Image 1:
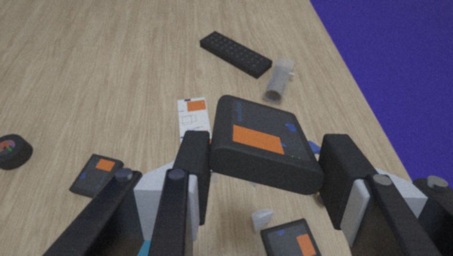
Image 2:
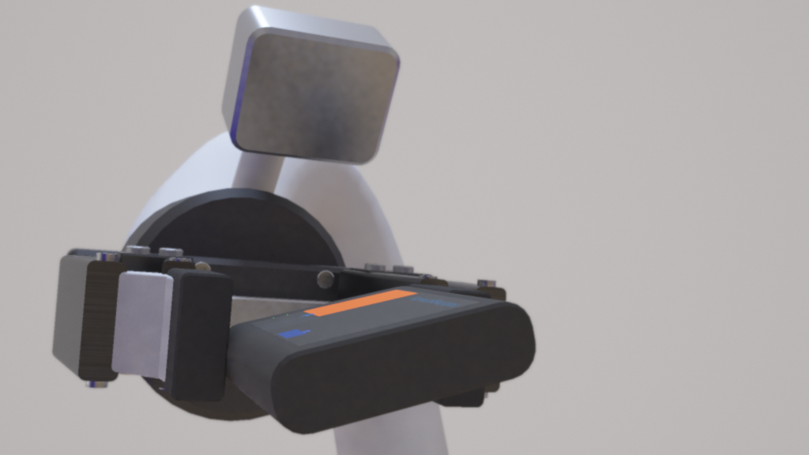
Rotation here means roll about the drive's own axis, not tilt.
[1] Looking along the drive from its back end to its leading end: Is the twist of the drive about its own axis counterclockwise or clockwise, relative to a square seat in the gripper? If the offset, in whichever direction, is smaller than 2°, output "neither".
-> clockwise
